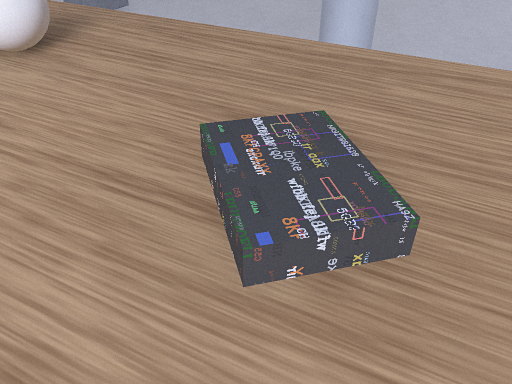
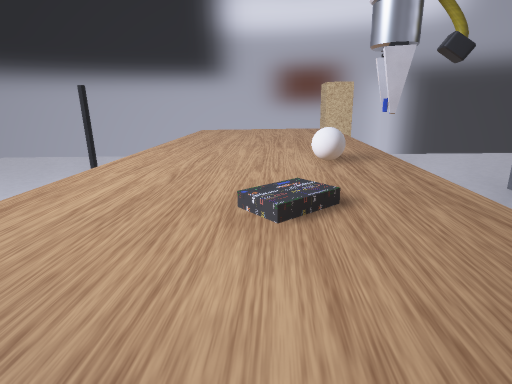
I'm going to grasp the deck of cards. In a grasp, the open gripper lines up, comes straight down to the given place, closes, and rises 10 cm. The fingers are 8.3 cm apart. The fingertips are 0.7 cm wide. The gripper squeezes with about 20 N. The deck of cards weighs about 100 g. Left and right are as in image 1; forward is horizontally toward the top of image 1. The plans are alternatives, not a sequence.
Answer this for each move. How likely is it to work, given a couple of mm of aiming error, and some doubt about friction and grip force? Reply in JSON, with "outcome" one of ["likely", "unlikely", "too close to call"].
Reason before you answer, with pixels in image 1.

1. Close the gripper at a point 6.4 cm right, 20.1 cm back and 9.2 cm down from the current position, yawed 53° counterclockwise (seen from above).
Open fingertips: [204, 201] and [373, 176]
Their height above the table: 0.5 cm
Way in: clear.
The fingers overlap it by 1.4 cm from their tips.
Width at the pads: 6.8 cm
Once gripped, the pads press on it head-on.
Weight: about 100 g
Center of mass: [291, 181], 0.2 cm horizontally from the middle of where it's gripped
The pads can hold that.
Answer: {"outcome": "likely"}

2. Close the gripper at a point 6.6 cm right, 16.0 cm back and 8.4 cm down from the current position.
Open fingertips: [233, 110] and [362, 157]
Their height above the table: 1.3 cm
Way in: clear.
The fingers overlap it by 0.7 cm from their tips.
They meet a corner or a slope.
That's too steep for friction to hold.
Answer: {"outcome": "unlikely"}

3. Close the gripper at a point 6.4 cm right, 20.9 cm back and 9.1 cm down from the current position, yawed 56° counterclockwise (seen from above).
Open fingertips: [204, 211] and [376, 181]
Their height above the table: 0.6 cm
Way in: clear.
The fingers overlap it by 1.3 cm from their tips.
Width at the pads: 6.8 cm
Once gripped, the pads press on it head-on.
Weight: about 100 g
Center of mass: [291, 181], 0.7 cm horizontally from the middle of where it's gripped
The pads can hold that.
Answer: {"outcome": "likely"}

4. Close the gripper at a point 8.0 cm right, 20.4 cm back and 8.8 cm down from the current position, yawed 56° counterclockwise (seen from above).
Open fingertips: [241, 198] and [408, 169]
Their height above the table: 0.9 cm
Way in: a finger hits the deck of cards at [241, 184].
Answer: {"outcome": "unlikely"}

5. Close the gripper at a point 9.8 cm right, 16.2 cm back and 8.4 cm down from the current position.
Open fingertips: [287, 111] and [428, 159]
Their height above the table: 1.3 cm
Way in: clear.
The fingers overlap it by 0.6 cm from their tips.
They meet a corner or a slope.
That's too steep for friction to hold.
Answer: {"outcome": "unlikely"}

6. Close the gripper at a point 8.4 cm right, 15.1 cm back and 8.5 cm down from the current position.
Open fingertips: [264, 104] and [395, 148]
Their height above the table: 1.2 cm
Way in: clear.
The fingers overlap it by 0.7 cm from their tips.
They meet a corner or a slope.
That's too steep for friction to hold.
Answer: {"outcome": "unlikely"}
